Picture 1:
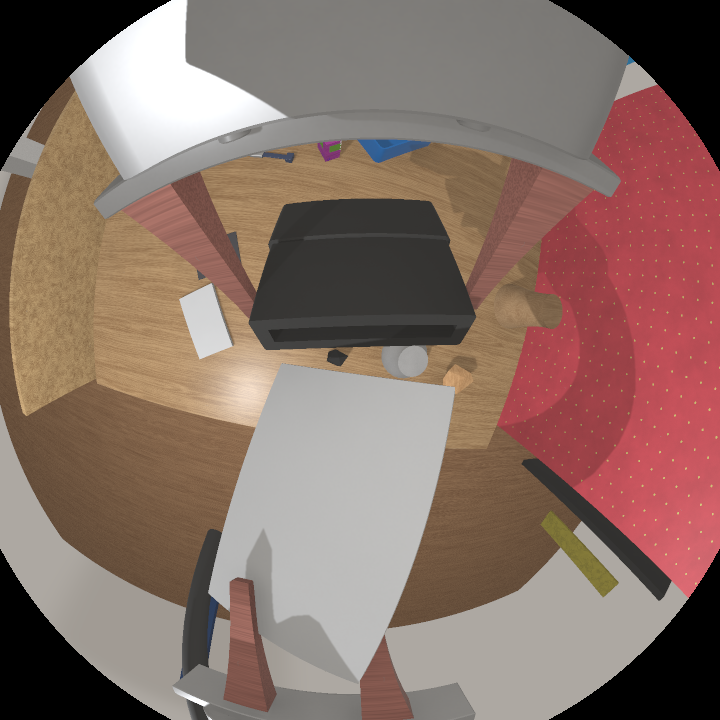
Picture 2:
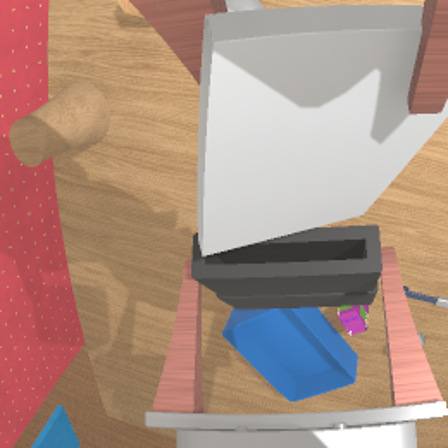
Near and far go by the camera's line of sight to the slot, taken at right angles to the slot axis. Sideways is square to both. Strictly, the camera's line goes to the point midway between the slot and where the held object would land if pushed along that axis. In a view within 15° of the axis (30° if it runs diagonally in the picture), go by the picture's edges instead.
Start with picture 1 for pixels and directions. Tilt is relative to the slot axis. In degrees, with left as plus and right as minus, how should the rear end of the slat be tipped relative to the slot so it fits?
-18°
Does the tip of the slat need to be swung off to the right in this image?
No.
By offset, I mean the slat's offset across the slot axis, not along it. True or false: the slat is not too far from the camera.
False
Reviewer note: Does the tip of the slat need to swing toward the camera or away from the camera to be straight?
The tip needs to swing 2° away from the camera.
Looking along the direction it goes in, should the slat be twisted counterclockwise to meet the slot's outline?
No.
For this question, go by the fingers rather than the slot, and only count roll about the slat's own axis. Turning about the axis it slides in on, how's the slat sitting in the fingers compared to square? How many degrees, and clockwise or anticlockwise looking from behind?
19 degrees anticlockwise
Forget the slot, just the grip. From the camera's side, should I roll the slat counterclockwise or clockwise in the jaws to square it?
clockwise
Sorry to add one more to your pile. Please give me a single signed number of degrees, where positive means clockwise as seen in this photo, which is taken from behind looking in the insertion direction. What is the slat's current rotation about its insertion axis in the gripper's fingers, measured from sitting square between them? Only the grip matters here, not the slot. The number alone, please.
-19
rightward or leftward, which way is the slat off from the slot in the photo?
leftward
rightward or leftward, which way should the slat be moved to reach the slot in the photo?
rightward
